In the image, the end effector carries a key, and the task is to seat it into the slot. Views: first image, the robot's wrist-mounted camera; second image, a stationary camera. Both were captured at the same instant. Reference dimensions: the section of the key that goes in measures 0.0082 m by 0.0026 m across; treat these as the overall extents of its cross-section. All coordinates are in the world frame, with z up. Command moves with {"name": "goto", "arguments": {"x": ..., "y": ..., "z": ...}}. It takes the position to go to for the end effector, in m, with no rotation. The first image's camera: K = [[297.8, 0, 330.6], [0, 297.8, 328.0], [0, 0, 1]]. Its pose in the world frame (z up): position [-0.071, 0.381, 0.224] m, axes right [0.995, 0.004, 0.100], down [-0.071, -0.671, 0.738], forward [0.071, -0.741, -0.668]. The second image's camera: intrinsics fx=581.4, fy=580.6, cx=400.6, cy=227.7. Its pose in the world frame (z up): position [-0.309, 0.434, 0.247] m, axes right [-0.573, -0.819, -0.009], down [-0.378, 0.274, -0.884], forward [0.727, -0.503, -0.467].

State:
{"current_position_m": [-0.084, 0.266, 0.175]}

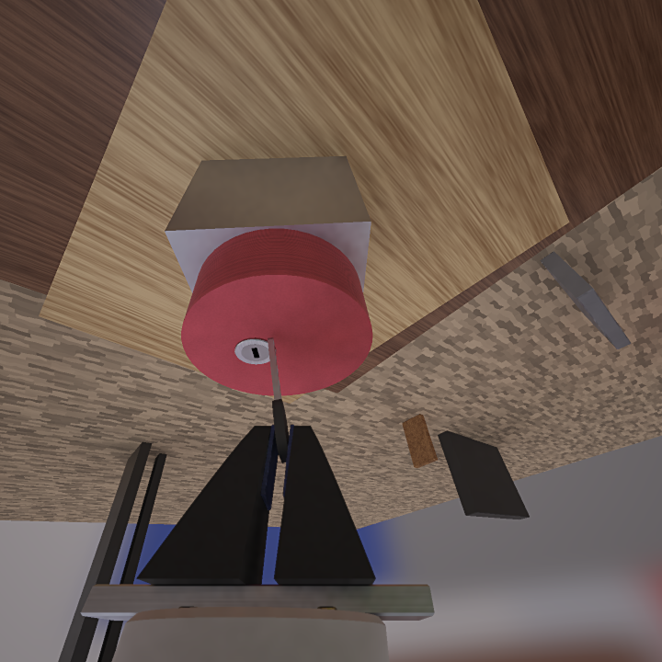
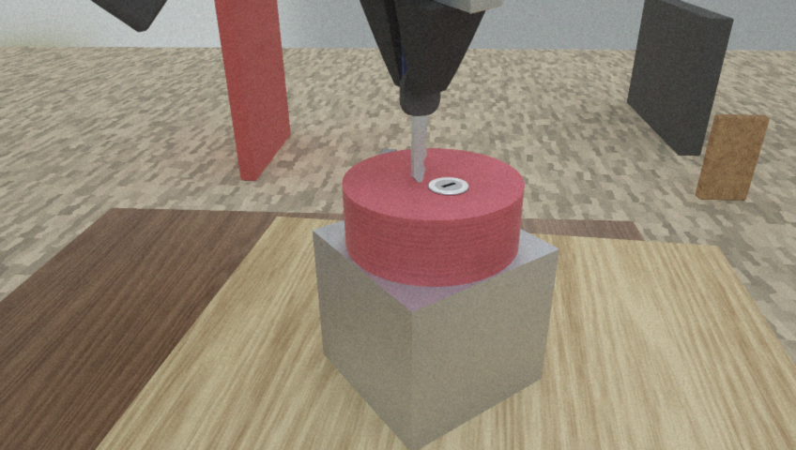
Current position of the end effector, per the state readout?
[-0.084, 0.266, 0.175]
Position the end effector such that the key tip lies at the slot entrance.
{"name": "goto", "arguments": {"x": -0.093, "y": 0.254, "z": 0.173}}
